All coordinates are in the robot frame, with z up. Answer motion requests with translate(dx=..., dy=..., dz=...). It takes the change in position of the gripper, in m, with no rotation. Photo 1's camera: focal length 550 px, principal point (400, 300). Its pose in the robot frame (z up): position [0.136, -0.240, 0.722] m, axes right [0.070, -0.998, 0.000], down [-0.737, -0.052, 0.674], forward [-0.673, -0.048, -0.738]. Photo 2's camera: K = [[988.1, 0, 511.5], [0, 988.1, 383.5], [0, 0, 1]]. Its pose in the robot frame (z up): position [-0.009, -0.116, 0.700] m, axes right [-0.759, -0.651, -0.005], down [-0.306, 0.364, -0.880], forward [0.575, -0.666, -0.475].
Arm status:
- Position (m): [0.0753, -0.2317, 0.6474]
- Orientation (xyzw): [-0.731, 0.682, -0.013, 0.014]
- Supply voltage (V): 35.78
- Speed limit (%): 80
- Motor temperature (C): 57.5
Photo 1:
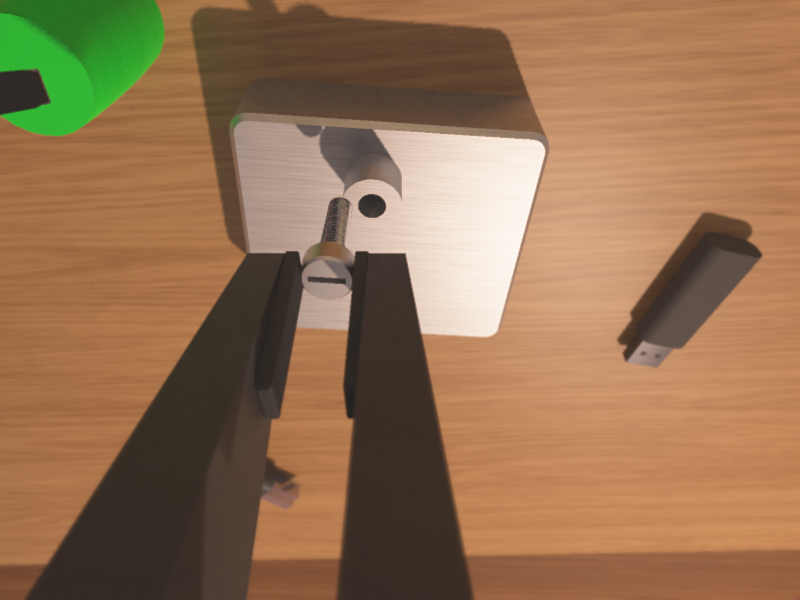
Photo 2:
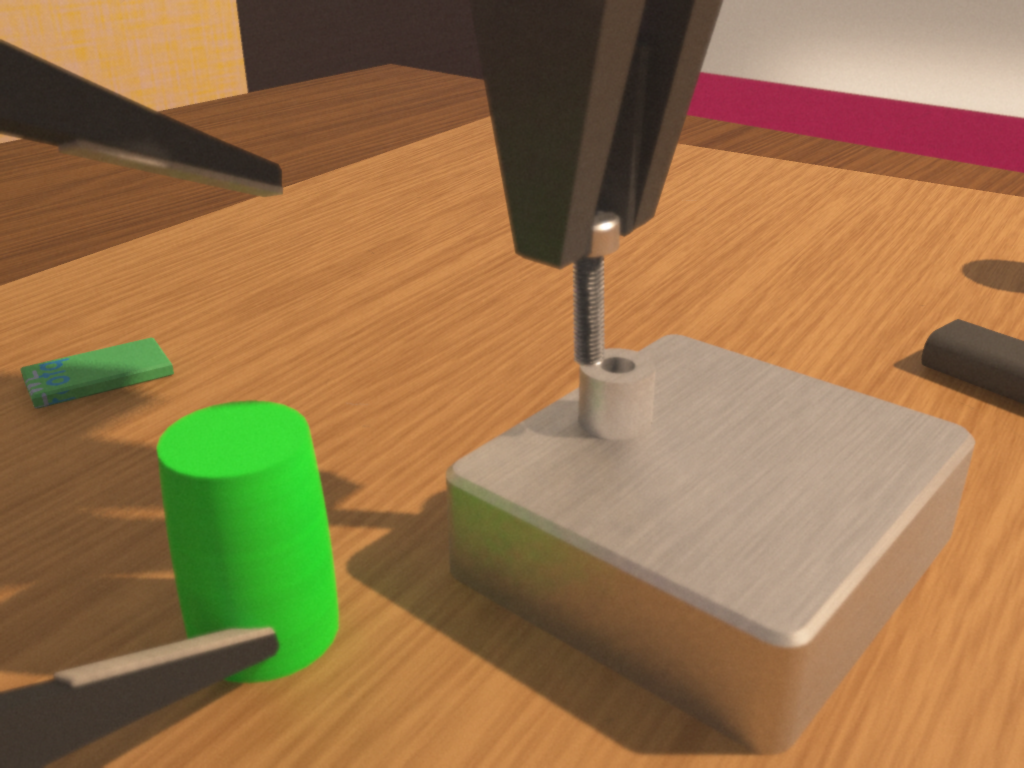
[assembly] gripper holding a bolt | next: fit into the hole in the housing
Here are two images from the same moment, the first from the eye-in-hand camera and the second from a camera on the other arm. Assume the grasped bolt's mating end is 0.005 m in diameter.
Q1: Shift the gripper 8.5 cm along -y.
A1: translate(dx=0.0000, dy=-0.0850, dz=0.0000)

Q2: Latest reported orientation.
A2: [-0.731, 0.682, -0.013, 0.014]

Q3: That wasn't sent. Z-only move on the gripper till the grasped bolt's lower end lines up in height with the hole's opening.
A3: translate(dx=0.0000, dy=0.0000, dz=-0.0030)
